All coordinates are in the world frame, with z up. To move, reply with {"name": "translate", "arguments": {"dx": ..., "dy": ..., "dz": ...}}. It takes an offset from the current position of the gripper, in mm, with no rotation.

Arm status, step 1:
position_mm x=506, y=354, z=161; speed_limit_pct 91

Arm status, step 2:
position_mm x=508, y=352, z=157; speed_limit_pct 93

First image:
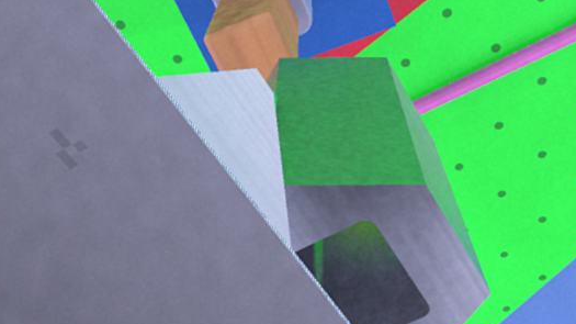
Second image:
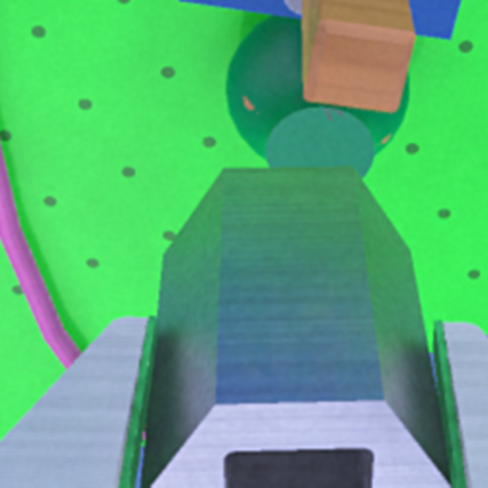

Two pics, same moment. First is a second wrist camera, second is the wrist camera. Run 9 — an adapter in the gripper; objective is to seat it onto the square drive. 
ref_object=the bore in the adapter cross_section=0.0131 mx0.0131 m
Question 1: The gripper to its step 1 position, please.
{"name": "translate", "arguments": {"dx": -2, "dy": 2, "dz": 4}}
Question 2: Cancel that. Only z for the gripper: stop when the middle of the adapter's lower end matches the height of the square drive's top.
{"name": "translate", "arguments": {"dx": 0, "dy": 0, "dz": -22}}
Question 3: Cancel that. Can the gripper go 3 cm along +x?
{"name": "translate", "arguments": {"dx": 30, "dy": 0, "dz": 0}}
